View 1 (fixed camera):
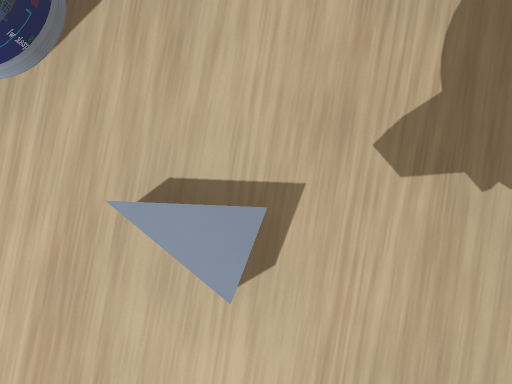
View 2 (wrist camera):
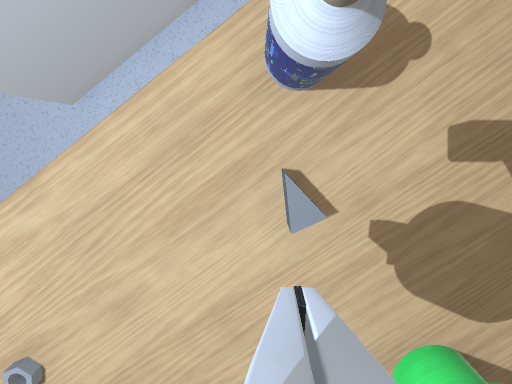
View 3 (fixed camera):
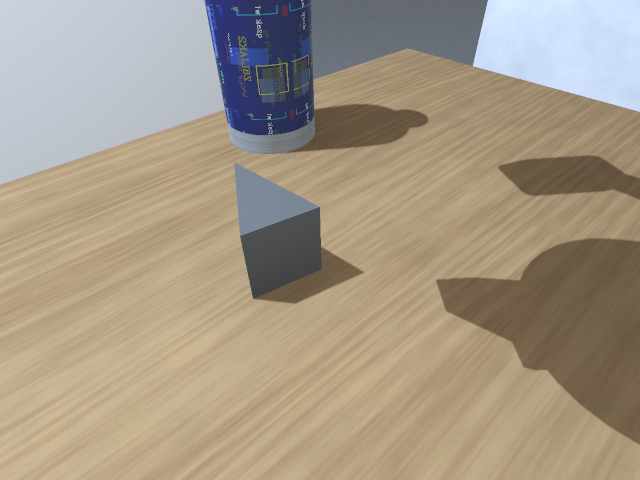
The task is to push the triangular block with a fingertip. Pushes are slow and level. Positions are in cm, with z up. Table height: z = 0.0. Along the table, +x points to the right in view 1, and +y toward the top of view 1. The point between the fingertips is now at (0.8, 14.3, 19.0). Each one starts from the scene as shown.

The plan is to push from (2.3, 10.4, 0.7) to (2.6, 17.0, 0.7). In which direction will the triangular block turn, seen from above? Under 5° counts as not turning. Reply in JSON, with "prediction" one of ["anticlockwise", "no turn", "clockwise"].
{"prediction": "anticlockwise"}

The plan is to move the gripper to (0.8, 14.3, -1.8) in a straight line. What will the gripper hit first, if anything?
The triangular block
